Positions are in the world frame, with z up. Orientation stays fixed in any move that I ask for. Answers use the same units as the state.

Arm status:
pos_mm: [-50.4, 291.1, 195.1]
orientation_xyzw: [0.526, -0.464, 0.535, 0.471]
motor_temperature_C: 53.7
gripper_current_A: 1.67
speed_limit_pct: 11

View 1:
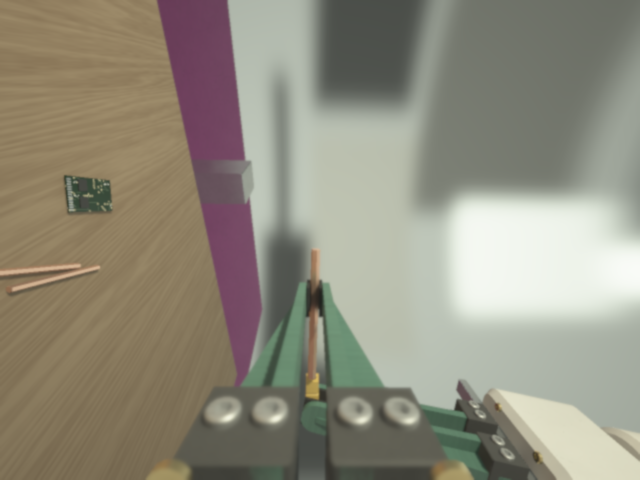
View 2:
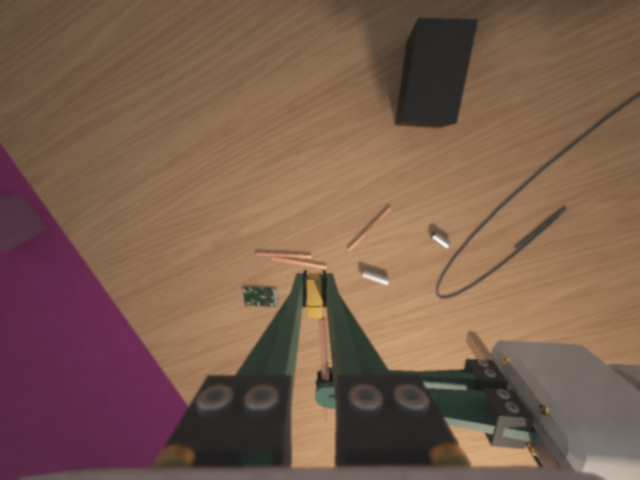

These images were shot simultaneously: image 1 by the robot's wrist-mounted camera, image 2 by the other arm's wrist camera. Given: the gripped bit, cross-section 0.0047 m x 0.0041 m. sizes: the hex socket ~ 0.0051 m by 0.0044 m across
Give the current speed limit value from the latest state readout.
11%

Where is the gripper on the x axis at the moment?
-50.4 mm

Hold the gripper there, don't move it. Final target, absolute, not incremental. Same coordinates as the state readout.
[-50.4, 291.1, 195.1]
